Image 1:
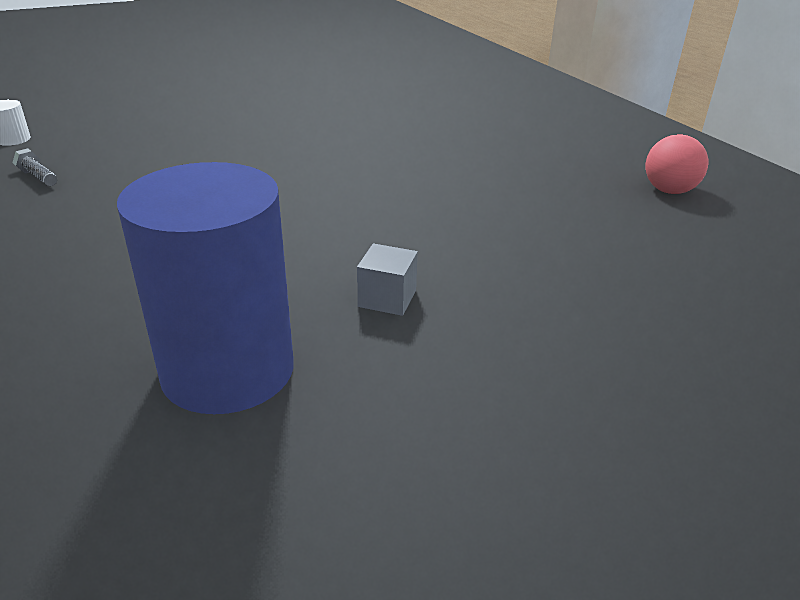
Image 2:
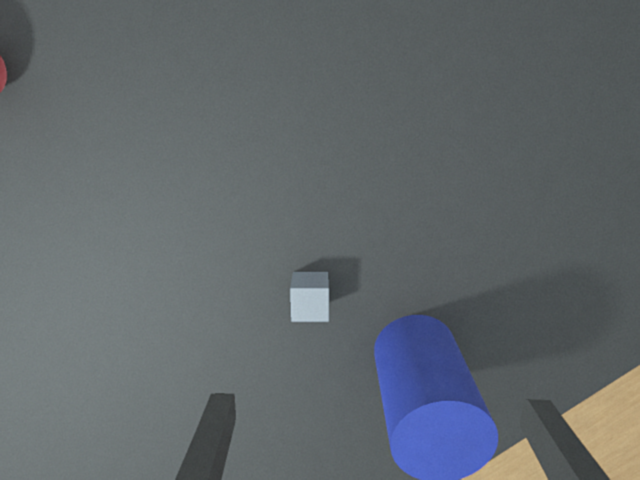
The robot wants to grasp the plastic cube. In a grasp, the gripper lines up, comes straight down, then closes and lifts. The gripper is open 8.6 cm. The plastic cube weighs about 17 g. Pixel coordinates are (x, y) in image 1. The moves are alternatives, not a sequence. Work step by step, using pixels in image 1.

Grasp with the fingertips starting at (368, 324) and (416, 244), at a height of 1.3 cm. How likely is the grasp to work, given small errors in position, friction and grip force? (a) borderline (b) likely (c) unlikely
Way in: clear.
The fingers overlap it by 1.4 cm from their tips.
Width at the pads: 2.6 cm
Once gripped, the pads press on it head-on.
Weight: about 17 g
Center of mass: (387, 279), 0.4 cm horizontally from the middle of where it's gripped
The pads can hold that.
Answer: b

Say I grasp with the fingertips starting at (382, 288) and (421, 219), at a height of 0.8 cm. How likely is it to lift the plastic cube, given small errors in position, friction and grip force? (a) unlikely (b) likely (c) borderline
Way in: a finger hits the plastic cube at (386, 267).
Answer: a
